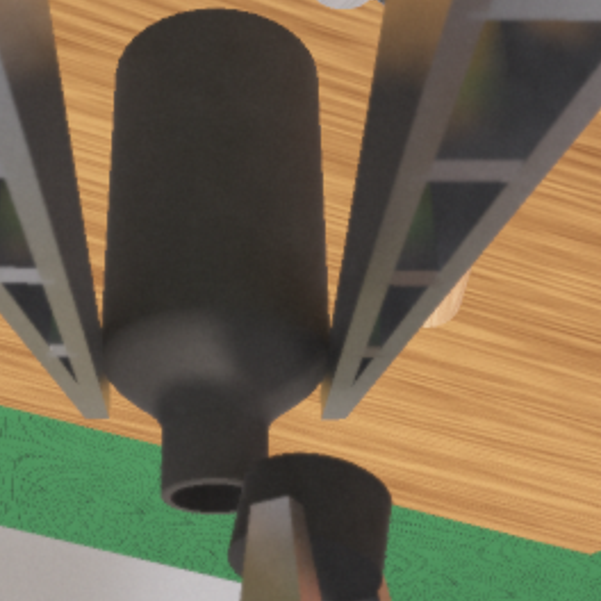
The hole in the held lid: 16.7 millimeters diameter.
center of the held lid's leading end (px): (317, 492)
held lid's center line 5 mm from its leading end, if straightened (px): (319, 529)
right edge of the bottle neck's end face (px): (269, 497)

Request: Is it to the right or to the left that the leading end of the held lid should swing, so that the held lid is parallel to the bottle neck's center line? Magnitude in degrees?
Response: left, 11°

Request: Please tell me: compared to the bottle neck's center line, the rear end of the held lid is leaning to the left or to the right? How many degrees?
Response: left, 11°

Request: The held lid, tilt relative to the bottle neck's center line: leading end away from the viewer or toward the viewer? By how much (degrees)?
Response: away, 11°
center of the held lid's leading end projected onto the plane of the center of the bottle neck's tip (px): (316, 472)
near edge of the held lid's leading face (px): (323, 452)
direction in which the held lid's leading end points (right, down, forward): [0.20, -0.81, 0.55]
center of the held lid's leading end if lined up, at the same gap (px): (214, 517)

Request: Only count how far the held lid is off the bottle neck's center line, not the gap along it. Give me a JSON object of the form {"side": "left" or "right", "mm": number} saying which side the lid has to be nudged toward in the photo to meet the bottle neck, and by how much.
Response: {"side": "left", "mm": 14}

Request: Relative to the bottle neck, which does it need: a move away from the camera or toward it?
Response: away

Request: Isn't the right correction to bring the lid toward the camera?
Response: No
